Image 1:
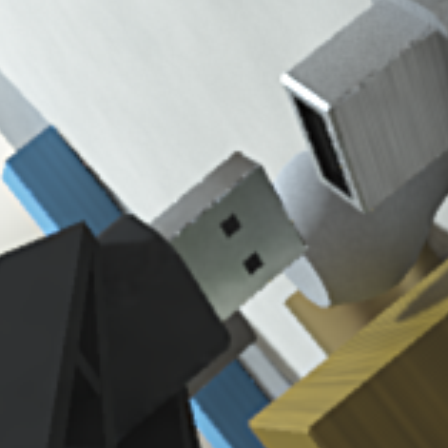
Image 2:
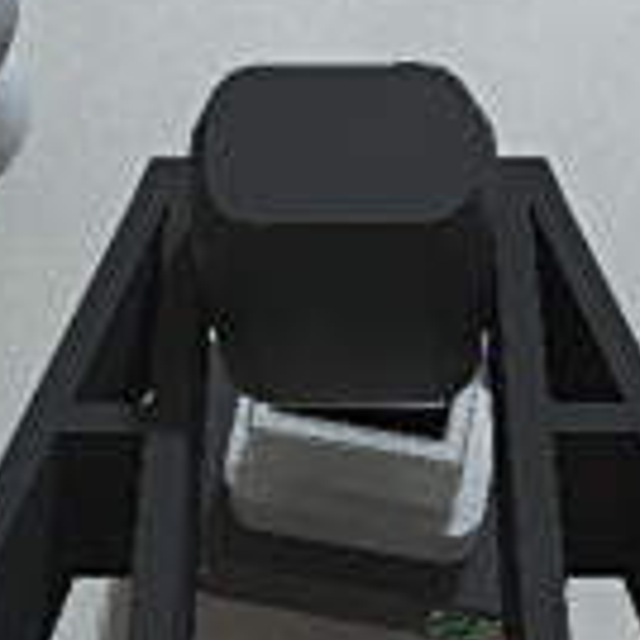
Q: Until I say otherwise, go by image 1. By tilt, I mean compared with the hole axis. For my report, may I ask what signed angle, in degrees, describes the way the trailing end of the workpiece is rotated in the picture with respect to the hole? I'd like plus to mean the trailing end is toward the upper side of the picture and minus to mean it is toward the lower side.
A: -2°

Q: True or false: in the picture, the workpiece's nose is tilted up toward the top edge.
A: True

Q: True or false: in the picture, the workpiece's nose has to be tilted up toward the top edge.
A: False

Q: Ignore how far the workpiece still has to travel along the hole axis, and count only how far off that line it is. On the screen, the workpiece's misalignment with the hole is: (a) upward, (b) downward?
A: (b) downward

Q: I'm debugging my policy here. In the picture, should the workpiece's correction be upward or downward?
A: Upward
